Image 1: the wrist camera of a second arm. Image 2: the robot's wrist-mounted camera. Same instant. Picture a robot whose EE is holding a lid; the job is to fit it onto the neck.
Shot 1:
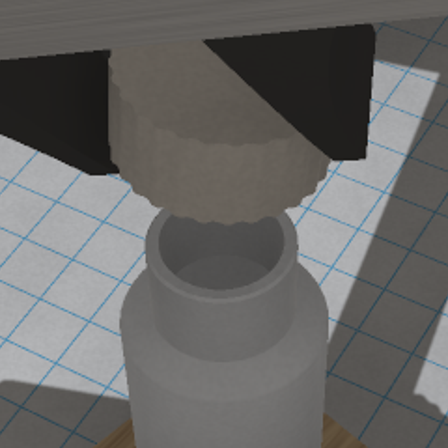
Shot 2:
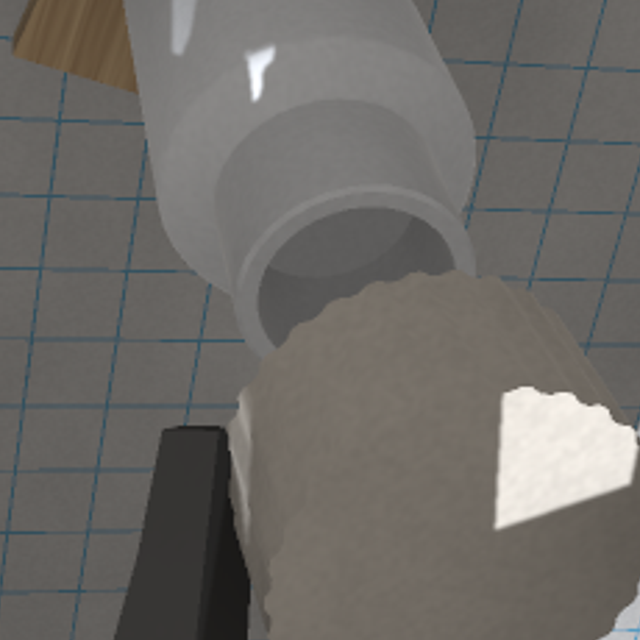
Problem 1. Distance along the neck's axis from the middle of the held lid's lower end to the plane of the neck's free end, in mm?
16 mm

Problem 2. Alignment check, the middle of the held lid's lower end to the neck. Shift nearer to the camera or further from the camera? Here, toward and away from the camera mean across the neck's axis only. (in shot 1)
Nearer

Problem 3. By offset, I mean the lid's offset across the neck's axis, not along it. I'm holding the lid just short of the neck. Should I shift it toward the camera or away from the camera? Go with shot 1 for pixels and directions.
I should shift it toward the camera.

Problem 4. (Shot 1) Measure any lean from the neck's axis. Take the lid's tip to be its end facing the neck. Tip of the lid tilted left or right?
Left

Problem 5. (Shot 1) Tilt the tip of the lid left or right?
Right

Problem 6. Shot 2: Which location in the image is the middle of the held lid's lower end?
(408, 432)

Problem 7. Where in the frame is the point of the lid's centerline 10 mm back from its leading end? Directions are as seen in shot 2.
(458, 540)

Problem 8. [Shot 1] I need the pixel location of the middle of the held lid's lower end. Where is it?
(220, 142)

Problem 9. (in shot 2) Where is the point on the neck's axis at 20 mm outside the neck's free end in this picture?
(422, 484)

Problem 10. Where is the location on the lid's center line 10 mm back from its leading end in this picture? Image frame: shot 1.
(226, 76)

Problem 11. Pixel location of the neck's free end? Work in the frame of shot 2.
(357, 291)

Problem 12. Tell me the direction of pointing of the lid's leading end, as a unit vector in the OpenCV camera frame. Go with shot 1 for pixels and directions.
[-0.06, 0.57, 0.82]

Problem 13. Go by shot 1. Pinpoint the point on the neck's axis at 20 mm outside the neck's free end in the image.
(217, 124)

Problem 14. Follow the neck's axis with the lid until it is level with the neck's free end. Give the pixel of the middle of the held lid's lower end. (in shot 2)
(357, 281)

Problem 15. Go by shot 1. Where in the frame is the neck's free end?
(221, 241)

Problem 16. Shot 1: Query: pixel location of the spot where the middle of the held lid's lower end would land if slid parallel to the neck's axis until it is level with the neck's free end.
(223, 235)

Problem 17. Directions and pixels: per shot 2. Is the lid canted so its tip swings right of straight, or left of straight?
Left
